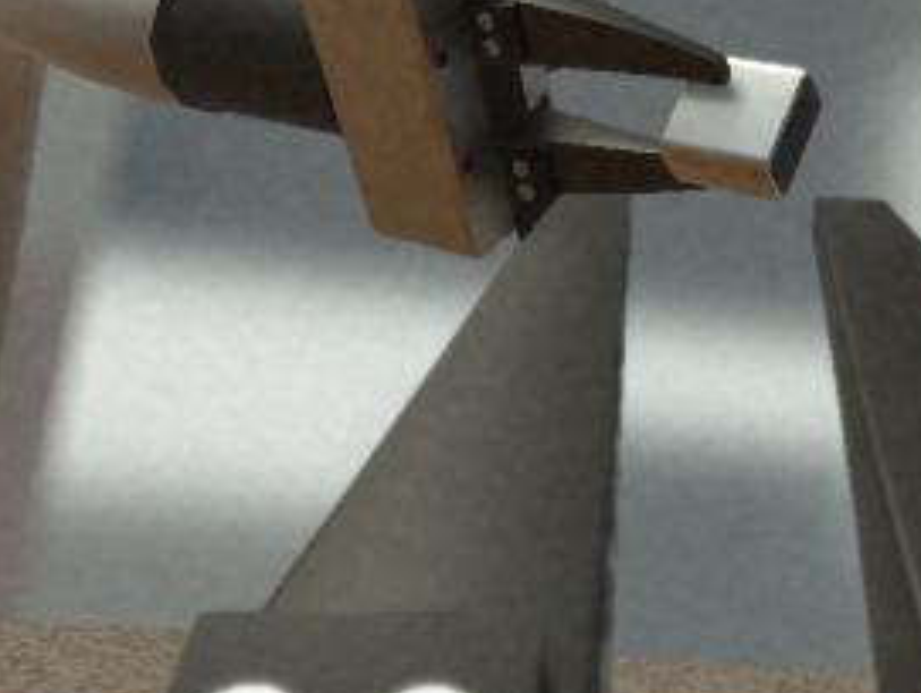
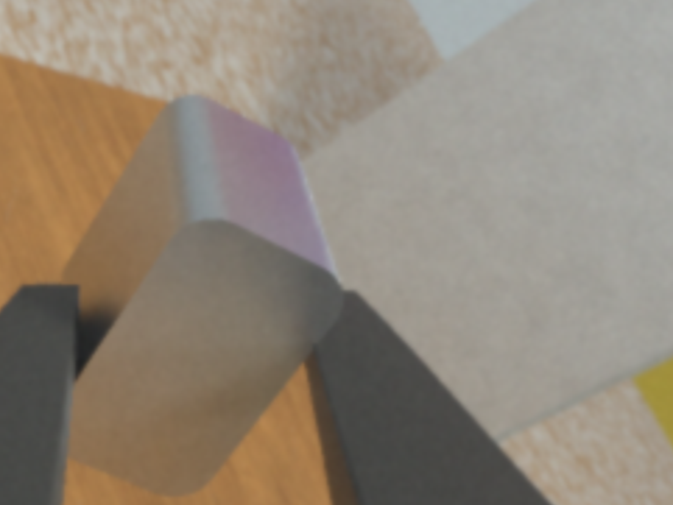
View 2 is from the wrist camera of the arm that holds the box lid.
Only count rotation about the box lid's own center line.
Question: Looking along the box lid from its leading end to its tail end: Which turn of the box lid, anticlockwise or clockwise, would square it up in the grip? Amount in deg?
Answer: Clockwise, 28°
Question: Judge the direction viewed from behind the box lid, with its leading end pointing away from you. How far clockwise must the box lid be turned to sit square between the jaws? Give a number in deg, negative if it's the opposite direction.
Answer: -28
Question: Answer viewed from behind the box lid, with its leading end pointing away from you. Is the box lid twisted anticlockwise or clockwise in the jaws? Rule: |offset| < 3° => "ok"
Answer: Clockwise
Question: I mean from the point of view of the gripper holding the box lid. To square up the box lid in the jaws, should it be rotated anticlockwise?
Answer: Yes
